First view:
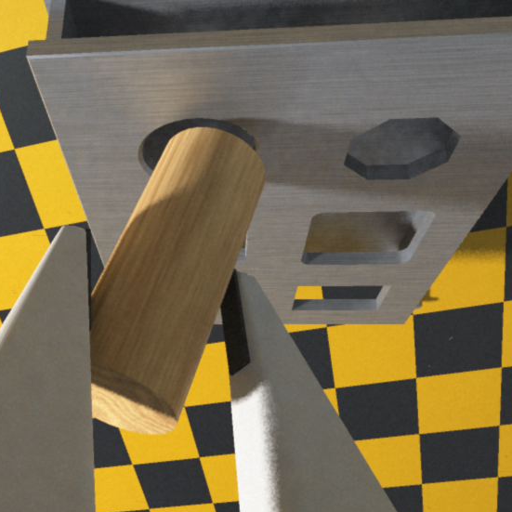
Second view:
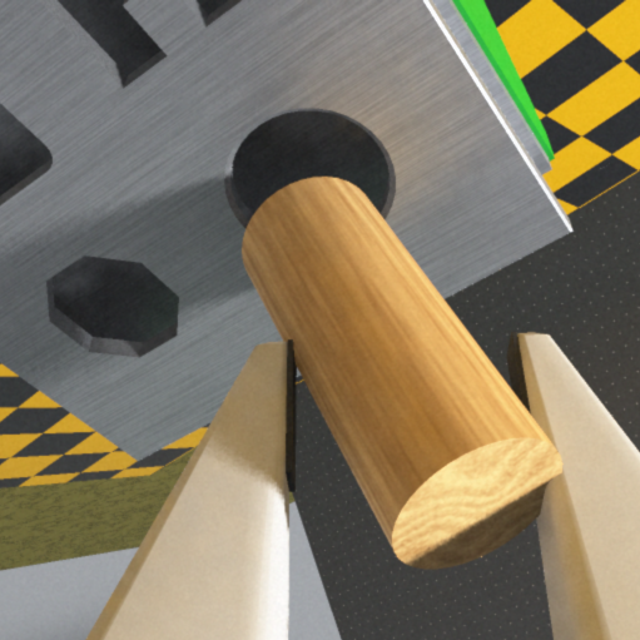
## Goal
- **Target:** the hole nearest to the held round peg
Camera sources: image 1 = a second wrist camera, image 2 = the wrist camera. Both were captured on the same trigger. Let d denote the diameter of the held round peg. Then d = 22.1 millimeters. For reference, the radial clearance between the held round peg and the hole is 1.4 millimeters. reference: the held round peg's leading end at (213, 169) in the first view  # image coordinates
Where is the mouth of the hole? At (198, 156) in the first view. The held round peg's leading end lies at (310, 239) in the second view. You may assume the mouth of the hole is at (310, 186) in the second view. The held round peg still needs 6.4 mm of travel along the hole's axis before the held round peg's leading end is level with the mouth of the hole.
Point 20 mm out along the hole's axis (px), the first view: (198, 237)
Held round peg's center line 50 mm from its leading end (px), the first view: (126, 370)
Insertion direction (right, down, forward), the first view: [0.04, -0.91, 0.41]
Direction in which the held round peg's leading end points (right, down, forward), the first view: [0.35, -0.77, 0.54]
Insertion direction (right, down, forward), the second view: [-0.05, -0.70, 0.71]
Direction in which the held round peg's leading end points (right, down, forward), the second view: [-0.40, -0.65, 0.65]
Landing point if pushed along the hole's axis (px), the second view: (310, 216)
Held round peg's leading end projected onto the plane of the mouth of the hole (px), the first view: (213, 144)
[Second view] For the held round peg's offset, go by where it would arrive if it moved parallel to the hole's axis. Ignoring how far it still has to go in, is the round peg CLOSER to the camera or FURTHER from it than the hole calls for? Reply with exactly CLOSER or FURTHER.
FURTHER
